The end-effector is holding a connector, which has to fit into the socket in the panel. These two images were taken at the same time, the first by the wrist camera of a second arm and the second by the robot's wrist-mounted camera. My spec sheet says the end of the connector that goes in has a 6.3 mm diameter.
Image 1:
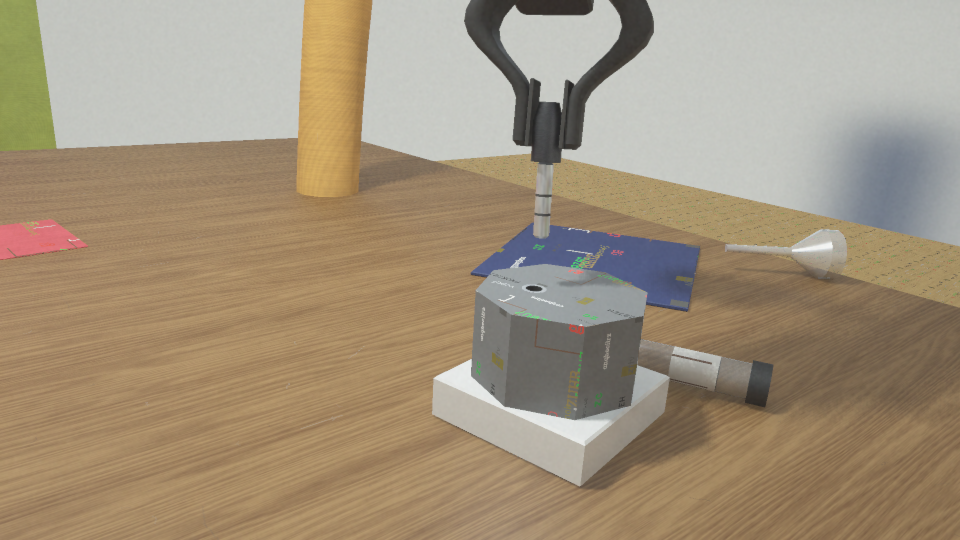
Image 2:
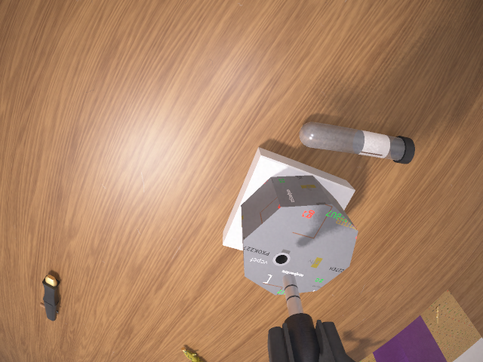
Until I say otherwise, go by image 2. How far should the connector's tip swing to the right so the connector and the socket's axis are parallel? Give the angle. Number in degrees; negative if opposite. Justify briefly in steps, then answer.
Tip at (288, 277)
30 mm back along its center line: (298, 322)
If it were straight, that would be at (300, 326)
The difference has a component of 1.3 px to the left
At about 2.45 px/mm, that's 1.3 / 2.45 = 0.5 mm
Its rear end leans asin(0.5 / 30) = 1° that way, so its tip points to the right
Answer: -1
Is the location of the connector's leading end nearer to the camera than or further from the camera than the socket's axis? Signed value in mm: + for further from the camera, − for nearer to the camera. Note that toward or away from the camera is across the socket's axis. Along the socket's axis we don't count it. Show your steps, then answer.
Image 2: tip at (288, 277), socket at (281, 259)
Image 1: tip at (540, 237), socket at (534, 288)
Let g be the gap along the axis, d the offset away from image 2's camera, and s the offset to the right in image 2
s ≈ 1.2 mm
In image 2 it looks 9.7 mm out along the axis: 0.67 g + 0.74 d = 9.7
In image 1 it looks 20.6 mm out along the axis: 0.94 g - 0.34 d + 0.02 s = 20.6
Solving: g = 20.1 mm, d = -5.1 mm
Answer: -5.1
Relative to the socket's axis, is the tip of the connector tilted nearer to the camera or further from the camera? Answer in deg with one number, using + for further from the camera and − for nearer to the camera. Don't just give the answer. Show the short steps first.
Tip at (288, 277)
30 mm back along its center line: (298, 322)
If it were straight, that would be at (300, 326)
The difference has a component of 3.9 px nearer to the camera
At about 1.27 px/mm, that's 3.9 / 1.27 = 3.1 mm
Its rear end leans asin(3.1 / 30) = 6° that way, so its tip points further from the camera
Answer: +6
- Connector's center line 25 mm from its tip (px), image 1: (544, 174)
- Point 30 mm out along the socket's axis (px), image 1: (540, 216)
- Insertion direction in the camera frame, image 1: [-0.06, 0.95, 0.32]
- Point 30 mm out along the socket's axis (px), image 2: (291, 299)
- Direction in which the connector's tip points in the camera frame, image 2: [0.01, -0.32, 0.95]
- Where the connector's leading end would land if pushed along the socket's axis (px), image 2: (282, 252)
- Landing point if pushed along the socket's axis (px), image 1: (536, 284)
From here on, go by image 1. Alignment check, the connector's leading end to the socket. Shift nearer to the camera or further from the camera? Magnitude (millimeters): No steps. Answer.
5.2 mm nearer
